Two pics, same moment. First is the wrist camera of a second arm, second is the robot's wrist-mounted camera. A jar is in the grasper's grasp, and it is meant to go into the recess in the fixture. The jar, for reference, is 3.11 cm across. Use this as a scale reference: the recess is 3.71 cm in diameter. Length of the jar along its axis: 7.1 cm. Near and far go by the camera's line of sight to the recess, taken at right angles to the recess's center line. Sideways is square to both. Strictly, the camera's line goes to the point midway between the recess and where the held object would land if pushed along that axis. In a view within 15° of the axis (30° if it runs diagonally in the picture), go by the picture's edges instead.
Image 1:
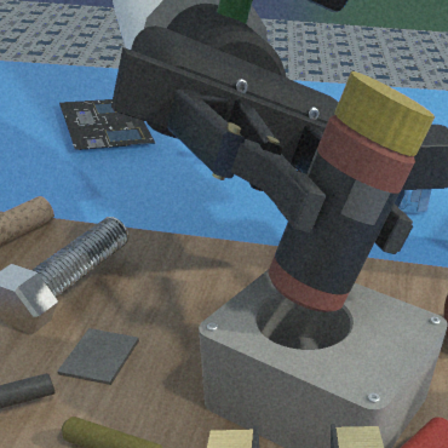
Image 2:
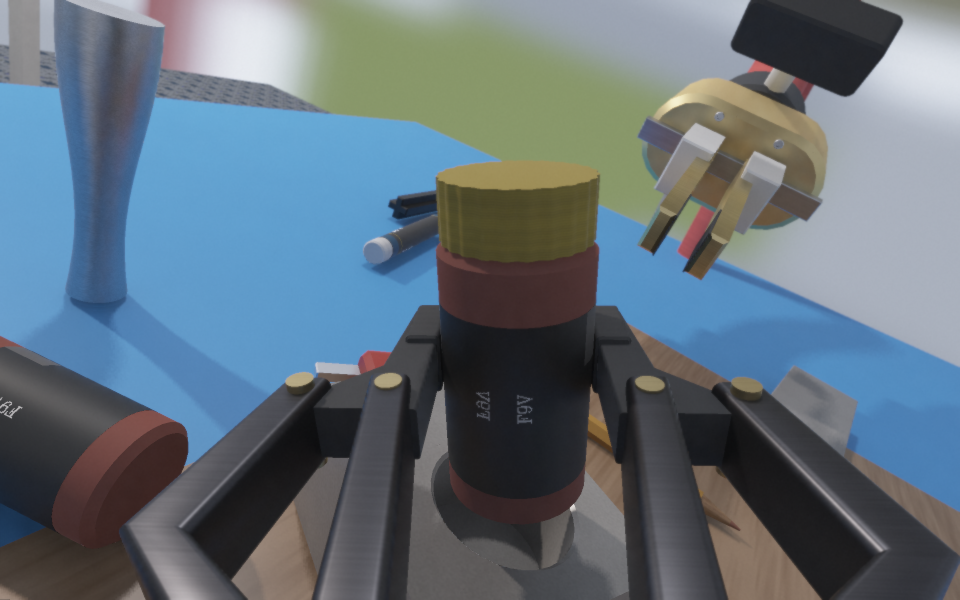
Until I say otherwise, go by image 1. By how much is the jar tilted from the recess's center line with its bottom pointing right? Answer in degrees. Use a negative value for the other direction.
-19.0

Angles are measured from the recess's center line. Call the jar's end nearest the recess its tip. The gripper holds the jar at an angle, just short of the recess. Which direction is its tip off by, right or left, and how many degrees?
Left, 19.0 degrees

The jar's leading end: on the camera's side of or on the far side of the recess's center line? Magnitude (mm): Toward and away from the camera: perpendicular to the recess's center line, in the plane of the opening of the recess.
3.3 mm to the far side

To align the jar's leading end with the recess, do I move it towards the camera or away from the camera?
Towards

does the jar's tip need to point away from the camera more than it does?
yes

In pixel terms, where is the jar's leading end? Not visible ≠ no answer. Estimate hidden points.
(304, 291)

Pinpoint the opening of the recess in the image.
(303, 318)

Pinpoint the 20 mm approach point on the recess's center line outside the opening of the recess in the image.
(307, 272)

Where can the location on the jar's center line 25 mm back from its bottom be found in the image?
(331, 230)

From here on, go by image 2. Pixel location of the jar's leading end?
(516, 478)

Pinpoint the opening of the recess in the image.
(506, 499)

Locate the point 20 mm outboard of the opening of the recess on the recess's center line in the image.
(536, 438)

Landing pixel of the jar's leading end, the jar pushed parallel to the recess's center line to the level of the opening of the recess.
(502, 507)

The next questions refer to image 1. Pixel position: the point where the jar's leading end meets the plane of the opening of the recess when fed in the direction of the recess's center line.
(302, 313)
